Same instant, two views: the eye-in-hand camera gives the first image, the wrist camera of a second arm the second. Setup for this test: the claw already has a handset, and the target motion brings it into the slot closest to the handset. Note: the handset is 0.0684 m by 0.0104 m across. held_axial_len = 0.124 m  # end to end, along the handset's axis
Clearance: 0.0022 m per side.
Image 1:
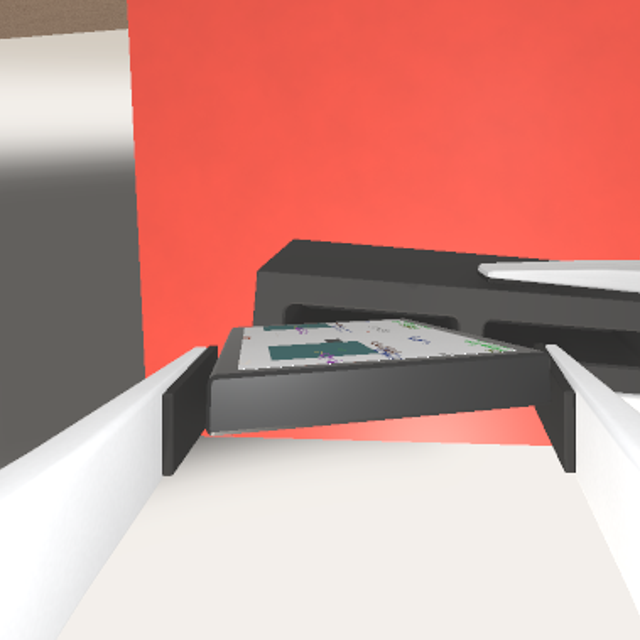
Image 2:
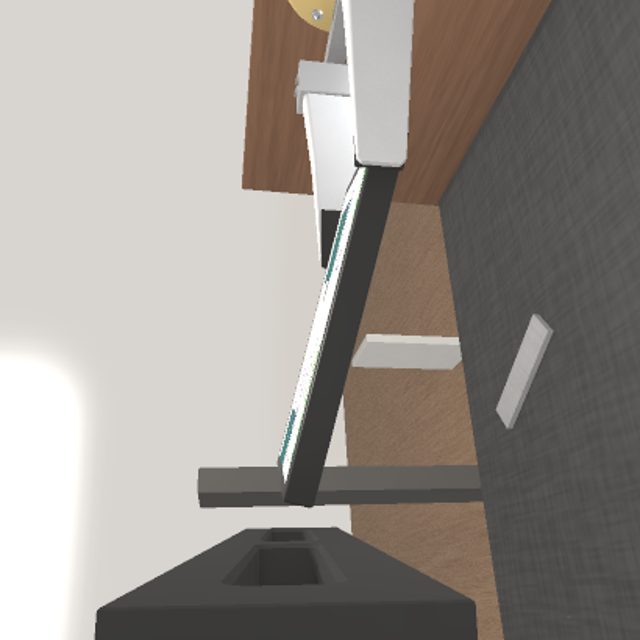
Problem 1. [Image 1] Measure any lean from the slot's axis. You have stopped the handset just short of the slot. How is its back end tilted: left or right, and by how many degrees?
Right, 10°
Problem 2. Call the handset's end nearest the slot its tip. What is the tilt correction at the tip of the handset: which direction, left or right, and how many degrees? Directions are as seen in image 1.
Right, 10°
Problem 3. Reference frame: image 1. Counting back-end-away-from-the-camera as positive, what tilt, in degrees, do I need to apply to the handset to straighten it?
17 degrees
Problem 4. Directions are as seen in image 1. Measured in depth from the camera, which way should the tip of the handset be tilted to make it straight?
Toward the camera
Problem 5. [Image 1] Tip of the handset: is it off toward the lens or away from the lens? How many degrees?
Away from the lens, 17°
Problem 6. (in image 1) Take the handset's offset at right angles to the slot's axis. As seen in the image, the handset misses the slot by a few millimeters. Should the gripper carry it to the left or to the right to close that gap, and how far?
To the right, 17.9 mm
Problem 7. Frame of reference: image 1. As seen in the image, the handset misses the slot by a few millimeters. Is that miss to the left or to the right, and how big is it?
To the left, 17.9 mm
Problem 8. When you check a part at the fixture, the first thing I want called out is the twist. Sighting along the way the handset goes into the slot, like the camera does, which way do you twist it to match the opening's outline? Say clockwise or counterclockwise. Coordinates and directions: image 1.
clockwise
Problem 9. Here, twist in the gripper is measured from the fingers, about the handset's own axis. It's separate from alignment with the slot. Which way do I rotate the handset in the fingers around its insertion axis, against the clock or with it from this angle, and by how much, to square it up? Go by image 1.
With the clock, 2°
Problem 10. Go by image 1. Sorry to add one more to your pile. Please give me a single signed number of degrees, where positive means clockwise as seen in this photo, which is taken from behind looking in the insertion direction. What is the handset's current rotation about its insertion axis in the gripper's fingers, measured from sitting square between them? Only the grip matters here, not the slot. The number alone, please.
-2
